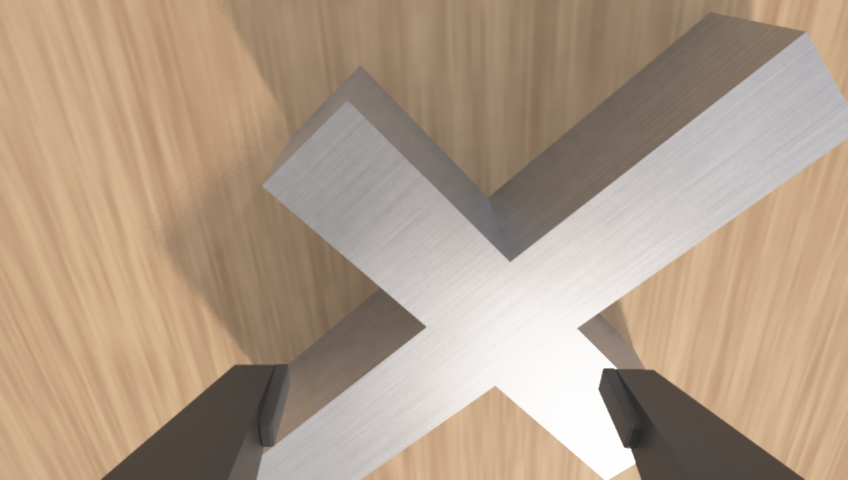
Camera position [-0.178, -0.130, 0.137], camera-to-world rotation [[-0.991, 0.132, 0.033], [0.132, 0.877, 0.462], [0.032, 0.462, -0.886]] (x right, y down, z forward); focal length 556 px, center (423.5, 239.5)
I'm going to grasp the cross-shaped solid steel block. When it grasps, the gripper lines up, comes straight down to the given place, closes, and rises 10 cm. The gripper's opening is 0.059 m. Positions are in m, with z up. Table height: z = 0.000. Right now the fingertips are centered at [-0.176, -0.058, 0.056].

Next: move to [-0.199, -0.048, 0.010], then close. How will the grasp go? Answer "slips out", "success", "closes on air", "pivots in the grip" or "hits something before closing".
hits something before closing

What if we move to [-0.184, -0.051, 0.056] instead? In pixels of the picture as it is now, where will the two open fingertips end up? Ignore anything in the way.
[343, 396] and [643, 399]

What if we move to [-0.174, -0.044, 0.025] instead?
[318, 331] and [553, 335]
